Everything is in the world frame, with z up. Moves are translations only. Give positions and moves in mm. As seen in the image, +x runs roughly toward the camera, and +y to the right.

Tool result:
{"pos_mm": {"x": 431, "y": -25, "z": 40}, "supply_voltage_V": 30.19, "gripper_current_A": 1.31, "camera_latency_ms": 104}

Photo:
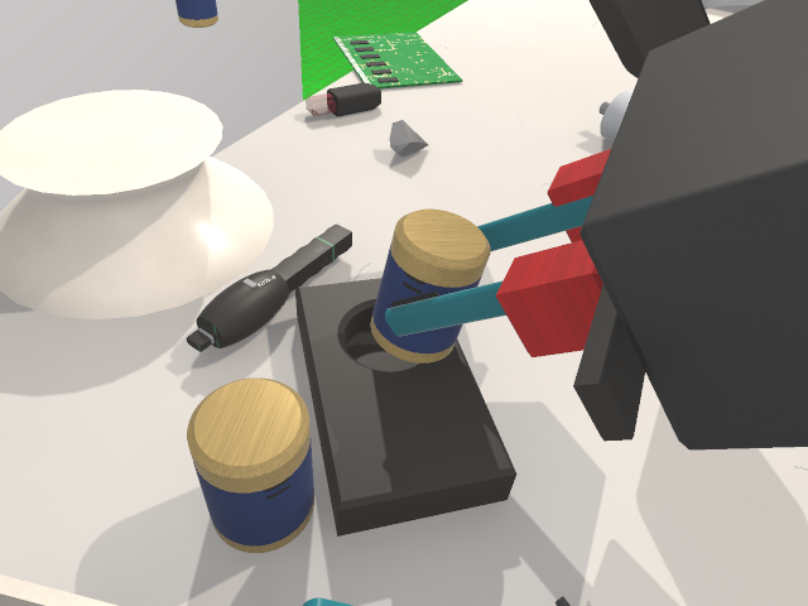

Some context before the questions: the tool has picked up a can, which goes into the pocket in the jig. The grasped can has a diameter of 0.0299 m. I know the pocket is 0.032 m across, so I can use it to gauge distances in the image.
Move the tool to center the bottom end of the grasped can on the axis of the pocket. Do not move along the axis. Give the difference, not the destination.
{"x": -2, "y": -8, "z": 0}
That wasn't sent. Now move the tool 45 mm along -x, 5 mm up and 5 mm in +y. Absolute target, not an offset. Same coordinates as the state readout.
{"x": 386, "y": -20, "z": 45}
